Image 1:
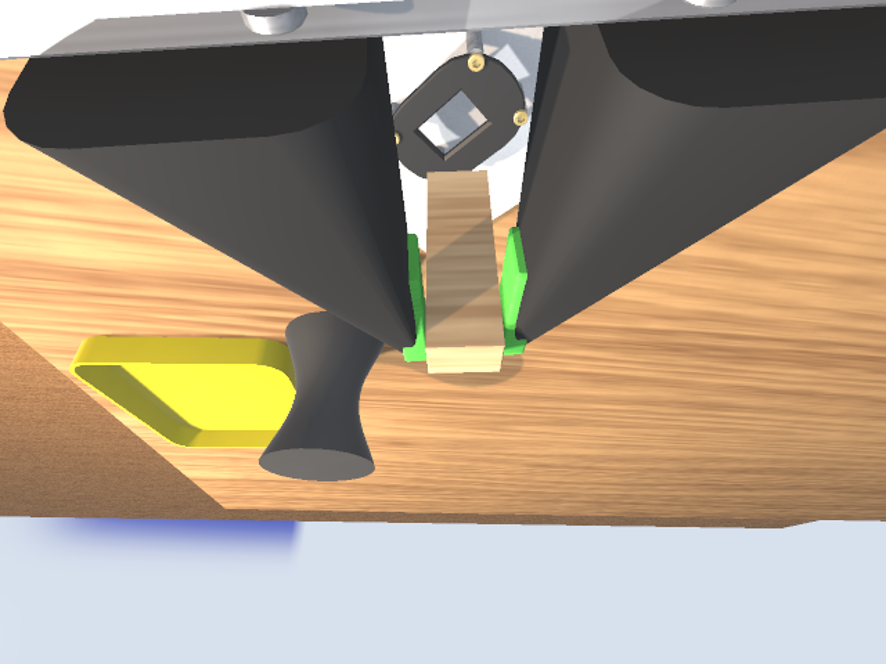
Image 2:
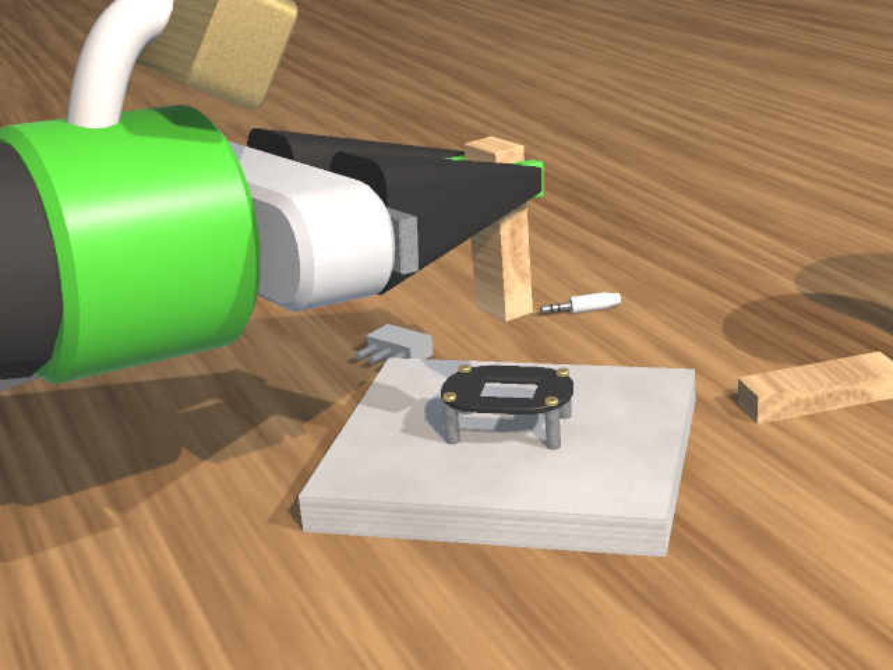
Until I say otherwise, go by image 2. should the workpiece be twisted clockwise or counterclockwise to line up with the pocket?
counterclockwise

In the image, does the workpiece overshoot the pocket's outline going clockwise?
Yes.

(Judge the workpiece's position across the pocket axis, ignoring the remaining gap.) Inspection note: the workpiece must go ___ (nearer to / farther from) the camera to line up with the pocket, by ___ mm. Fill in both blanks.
Nearer to, 1.0 mm
